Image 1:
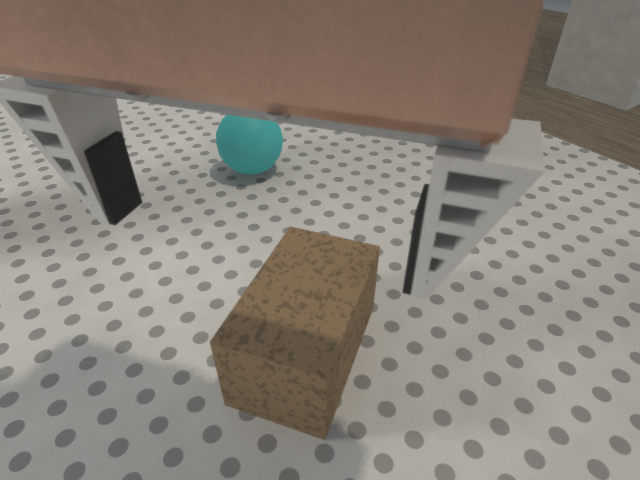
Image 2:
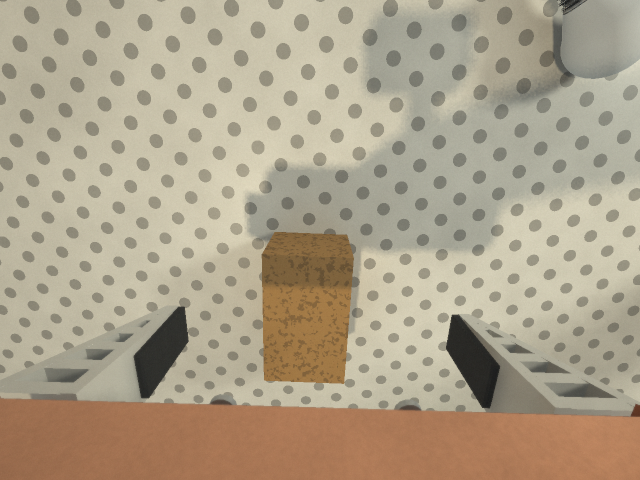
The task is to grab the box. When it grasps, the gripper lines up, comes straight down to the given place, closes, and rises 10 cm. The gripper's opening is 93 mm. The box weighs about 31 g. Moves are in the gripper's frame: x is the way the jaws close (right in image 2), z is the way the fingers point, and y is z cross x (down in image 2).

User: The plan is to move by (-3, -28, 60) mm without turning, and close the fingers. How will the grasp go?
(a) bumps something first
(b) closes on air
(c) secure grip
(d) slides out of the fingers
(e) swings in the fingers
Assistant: b

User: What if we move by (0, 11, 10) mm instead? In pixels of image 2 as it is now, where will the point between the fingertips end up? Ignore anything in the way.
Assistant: (317, 337)

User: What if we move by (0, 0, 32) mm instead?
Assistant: (318, 287)
